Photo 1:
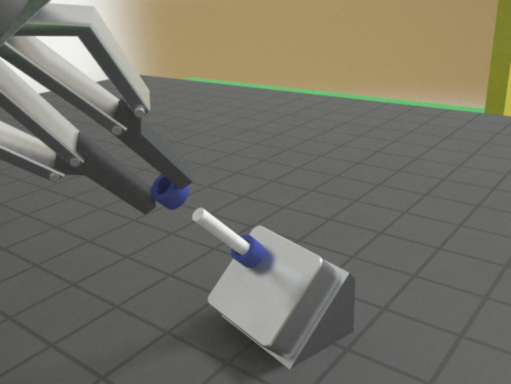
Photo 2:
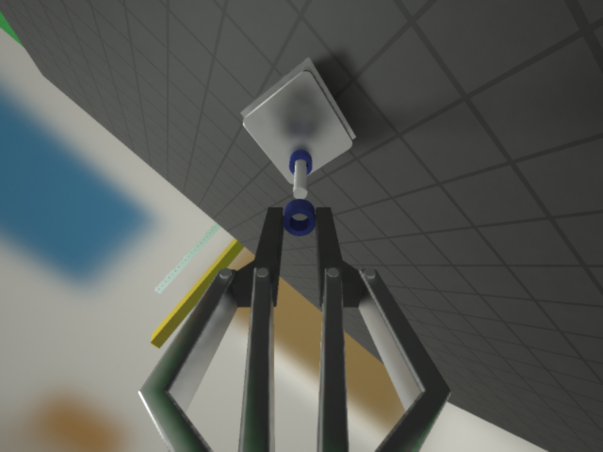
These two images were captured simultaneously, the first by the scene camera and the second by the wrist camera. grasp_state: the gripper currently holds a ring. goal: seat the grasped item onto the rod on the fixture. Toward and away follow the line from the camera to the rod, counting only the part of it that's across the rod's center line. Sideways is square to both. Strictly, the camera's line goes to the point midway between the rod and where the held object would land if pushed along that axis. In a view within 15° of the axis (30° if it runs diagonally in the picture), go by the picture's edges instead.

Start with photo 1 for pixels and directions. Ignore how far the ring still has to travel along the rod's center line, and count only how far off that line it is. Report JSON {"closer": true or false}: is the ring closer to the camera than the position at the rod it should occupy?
{"closer": false}
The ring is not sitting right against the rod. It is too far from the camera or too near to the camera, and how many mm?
Too far from the camera, by 3 mm.
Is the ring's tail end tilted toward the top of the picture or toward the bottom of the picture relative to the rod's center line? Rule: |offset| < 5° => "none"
none
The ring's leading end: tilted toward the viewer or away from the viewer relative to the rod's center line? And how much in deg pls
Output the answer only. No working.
2° away
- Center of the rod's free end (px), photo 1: (198, 214)
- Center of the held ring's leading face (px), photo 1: (177, 195)
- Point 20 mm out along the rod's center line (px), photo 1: (175, 197)
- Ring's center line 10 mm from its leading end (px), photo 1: (165, 187)
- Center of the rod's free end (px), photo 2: (300, 193)
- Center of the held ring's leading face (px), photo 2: (299, 212)
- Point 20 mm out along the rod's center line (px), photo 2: (299, 209)
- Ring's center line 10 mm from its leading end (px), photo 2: (299, 220)
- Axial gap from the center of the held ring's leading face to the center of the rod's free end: 18 mm
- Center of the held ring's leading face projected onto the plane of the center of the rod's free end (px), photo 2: (300, 197)
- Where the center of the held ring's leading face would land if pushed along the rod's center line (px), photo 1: (197, 210)
